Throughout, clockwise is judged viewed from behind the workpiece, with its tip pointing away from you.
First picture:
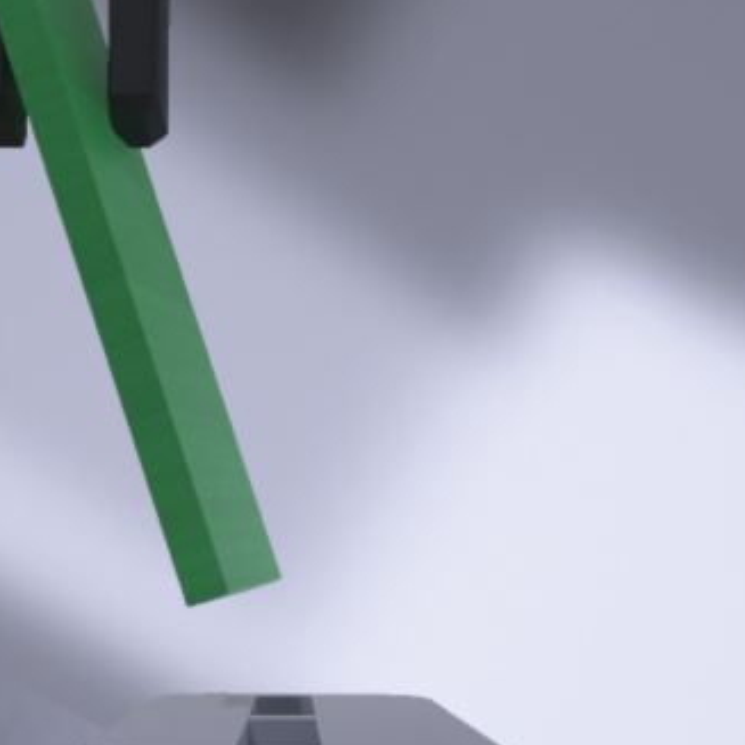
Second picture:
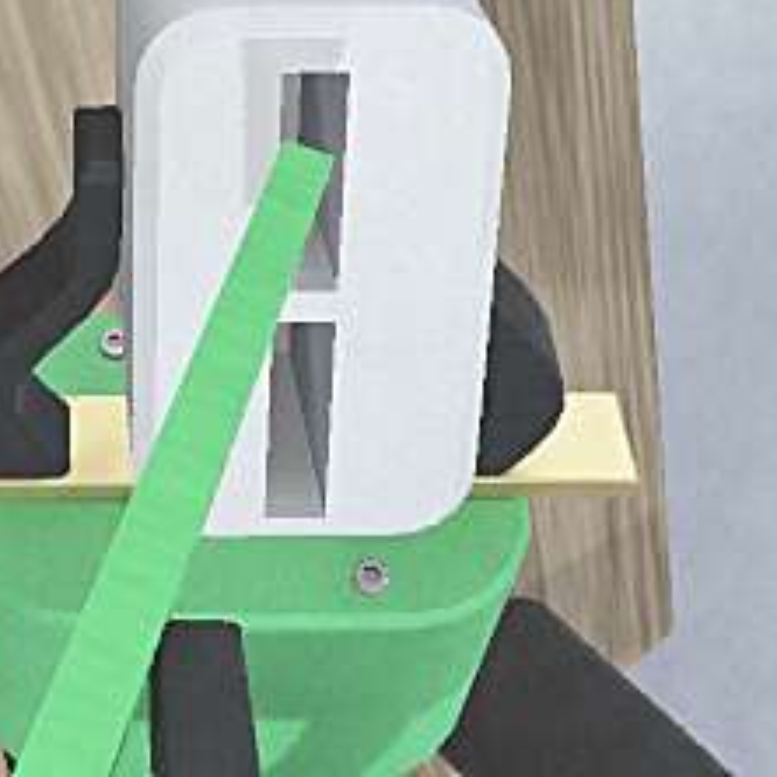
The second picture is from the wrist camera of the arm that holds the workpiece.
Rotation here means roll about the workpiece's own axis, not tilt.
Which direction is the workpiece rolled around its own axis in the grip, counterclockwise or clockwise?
Clockwise

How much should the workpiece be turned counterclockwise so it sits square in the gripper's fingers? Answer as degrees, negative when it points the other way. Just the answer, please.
+14
